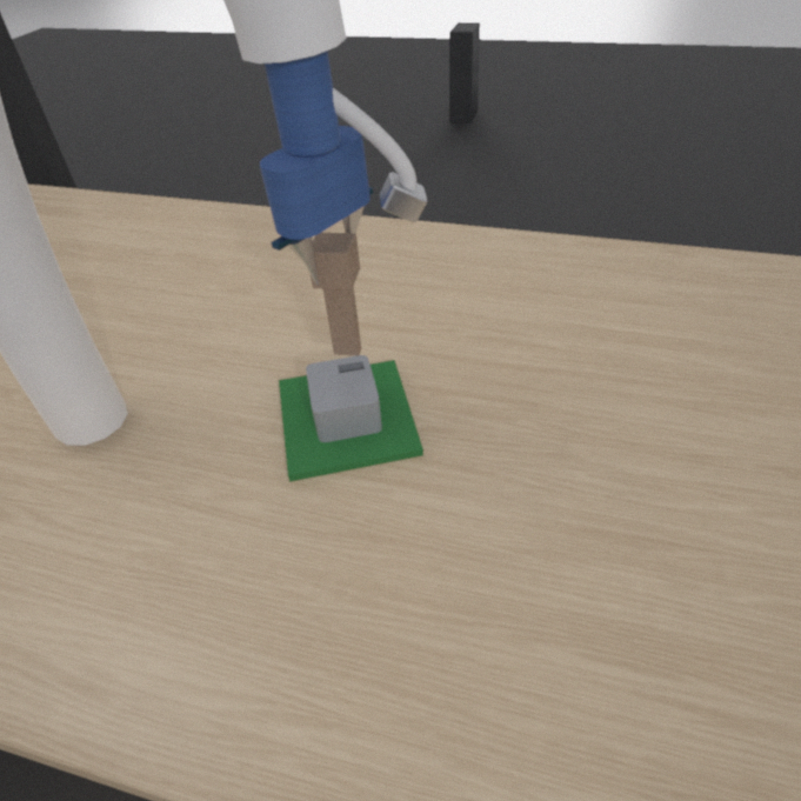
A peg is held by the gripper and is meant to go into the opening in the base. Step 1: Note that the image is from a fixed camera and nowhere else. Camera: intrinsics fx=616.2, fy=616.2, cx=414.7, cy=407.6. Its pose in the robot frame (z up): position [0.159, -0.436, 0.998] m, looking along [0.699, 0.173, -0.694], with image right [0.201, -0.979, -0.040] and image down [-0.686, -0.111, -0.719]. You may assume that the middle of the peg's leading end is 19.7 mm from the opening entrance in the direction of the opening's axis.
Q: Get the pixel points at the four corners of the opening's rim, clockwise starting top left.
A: [337, 365], [362, 361], [364, 369], [339, 373]

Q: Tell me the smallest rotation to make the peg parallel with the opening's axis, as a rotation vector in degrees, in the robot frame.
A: [0, 0, 0]

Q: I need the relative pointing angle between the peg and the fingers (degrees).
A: 2

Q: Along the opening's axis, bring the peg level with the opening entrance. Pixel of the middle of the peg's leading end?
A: [350, 366]

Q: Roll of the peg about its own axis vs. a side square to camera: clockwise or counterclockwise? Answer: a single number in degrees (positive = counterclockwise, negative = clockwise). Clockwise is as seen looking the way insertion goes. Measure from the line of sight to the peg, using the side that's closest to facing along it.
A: -18

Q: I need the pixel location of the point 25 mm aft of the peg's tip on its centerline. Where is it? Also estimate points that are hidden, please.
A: [344, 331]

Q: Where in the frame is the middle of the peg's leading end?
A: [347, 351]

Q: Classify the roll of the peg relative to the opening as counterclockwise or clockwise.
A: Clockwise

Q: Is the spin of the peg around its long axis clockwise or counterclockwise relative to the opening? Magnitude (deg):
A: 21° clockwise

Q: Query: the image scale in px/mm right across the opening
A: 1.0

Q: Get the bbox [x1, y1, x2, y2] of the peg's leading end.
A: [333, 346, 361, 356]

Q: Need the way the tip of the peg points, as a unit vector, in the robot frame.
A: [0.00, 0.00, -1.00]

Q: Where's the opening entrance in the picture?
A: [351, 367]

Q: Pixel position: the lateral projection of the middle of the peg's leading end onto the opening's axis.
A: [348, 352]

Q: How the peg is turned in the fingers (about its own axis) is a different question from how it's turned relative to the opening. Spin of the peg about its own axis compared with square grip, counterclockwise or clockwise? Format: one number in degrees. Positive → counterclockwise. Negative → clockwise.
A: 30

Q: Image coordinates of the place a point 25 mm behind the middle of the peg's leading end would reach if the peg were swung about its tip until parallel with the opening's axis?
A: [344, 331]

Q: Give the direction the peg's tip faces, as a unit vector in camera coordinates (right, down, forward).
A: [0.04, 0.72, 0.69]

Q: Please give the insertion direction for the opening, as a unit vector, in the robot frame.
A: [0.00, 0.00, -1.00]

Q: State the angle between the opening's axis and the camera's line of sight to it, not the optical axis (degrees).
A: 50

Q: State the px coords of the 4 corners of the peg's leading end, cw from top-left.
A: [336, 346], [361, 348], [359, 356], [333, 354]

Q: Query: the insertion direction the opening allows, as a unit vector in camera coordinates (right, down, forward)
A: [0.04, 0.72, 0.69]
